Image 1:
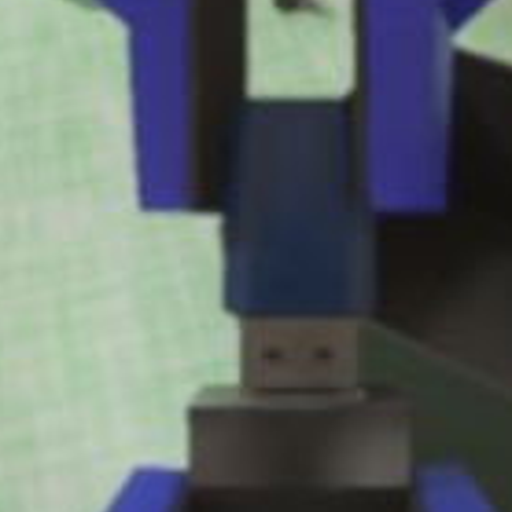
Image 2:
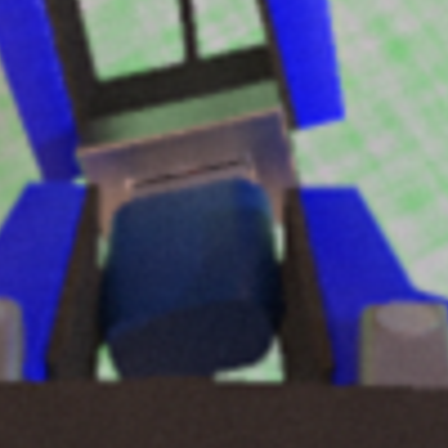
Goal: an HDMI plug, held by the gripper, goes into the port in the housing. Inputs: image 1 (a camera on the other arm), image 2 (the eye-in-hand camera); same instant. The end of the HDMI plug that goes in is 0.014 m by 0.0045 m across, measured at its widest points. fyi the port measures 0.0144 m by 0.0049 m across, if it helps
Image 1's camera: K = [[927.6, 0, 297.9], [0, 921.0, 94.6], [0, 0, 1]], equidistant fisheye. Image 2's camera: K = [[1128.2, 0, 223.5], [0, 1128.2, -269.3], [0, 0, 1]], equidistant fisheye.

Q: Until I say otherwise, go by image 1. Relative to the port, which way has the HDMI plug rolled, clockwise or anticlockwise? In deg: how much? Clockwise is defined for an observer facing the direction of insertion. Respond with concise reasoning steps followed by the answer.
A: Across its tip, its midline runs from (240, 386) to (356, 386)
Matched to the port, that would run from (240, 386) to (356, 386)
So it's rolled about 0°
Final answer: 0 degrees
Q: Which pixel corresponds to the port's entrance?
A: (298, 393)
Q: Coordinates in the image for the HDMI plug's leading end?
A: (298, 387)
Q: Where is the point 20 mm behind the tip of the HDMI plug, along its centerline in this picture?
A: (298, 224)
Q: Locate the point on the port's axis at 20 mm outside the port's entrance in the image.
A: (298, 230)
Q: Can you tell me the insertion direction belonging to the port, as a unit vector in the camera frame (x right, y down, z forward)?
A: [0.00, 0.99, -0.17]
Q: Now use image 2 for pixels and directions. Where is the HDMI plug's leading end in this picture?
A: (193, 191)
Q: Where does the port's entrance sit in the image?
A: (193, 188)
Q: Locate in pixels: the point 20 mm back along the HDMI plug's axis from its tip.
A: (191, 268)
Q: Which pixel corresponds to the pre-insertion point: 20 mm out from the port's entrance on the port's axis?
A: (191, 265)
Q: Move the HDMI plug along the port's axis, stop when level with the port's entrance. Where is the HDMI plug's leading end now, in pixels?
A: (193, 188)
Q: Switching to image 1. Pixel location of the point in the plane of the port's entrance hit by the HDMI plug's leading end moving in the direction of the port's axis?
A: (298, 393)
